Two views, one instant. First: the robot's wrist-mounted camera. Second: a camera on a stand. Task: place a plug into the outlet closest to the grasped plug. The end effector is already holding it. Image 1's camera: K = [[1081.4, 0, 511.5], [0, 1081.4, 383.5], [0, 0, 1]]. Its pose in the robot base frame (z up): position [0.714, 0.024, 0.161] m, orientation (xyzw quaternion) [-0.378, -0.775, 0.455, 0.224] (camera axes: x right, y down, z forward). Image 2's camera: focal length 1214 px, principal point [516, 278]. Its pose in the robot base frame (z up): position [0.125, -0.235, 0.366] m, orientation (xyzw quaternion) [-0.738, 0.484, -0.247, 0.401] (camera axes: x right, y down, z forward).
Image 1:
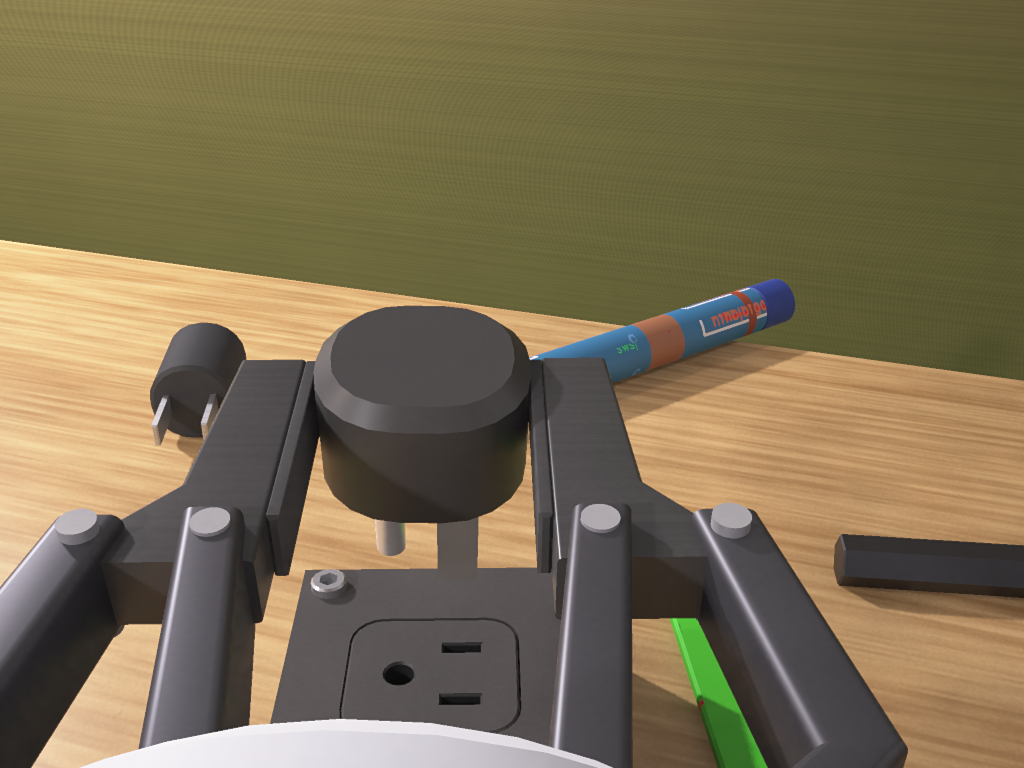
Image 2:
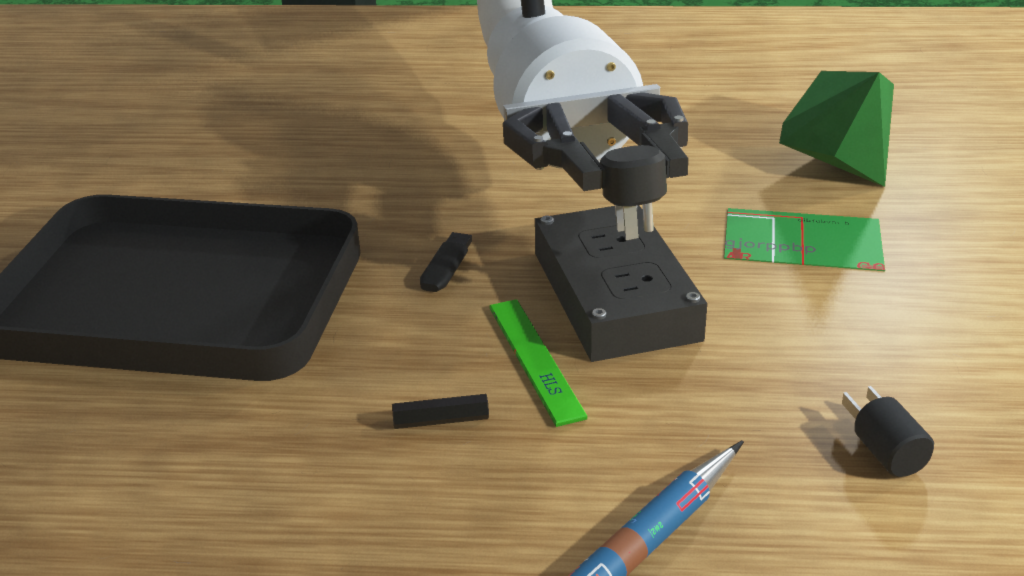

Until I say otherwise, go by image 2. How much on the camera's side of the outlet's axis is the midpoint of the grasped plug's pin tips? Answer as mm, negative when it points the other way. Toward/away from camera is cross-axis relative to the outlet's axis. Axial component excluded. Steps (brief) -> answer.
Image 2: lower end at [637, 233], outlet at [635, 280]
Image 1: lower end at [427, 547], outlet at [432, 672]
Let g be the gap along the axis, d the offset away from image 2's camera, and s the offset to the right in image 2
s ≈ 0.0 mm
In image 2 it looks 23.1 mm out along the axis: 0.83 g + 0.56 d = 23.1
In image 1 it looks 20.0 mm out along the axis: 0.72 g - 0.63 d + 0.29 s = 20.0
Solving: g = 27.8 mm, d = 0.0 mm
Final answer: 0.0
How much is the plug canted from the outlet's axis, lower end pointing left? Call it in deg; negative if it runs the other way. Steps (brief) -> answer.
Lower end at [637, 233]
30 mm back along its center line: [633, 175]
If it were straight, that would be at [639, 179]
The difference has a component of 6.1 px left
At about 2.09 px/mm, that's 6.1 / 2.09 = 2.9 mm
Its top leans asin(2.9 / 30) = 6° that way, so its lower end points right
Final answer: -6
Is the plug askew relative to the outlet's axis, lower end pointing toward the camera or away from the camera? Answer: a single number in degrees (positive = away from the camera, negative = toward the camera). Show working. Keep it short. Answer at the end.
If it were straight, the plug would be seen about 58° from end-on
It's seen about 69° from end-on
Its top leans 69 - 58 = 11° away from the camera, so its lower end points toward the camera
Final answer: -11
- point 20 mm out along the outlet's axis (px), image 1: [428, 584]
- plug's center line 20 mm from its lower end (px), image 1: [425, 460]
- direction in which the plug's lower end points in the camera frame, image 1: [-0.04, 0.76, 0.65]
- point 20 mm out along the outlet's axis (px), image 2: [637, 246]
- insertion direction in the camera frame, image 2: [0.02, 0.83, 0.56]
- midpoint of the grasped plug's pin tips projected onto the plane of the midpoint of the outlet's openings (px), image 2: [635, 280]
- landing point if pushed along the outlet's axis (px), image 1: [432, 673]
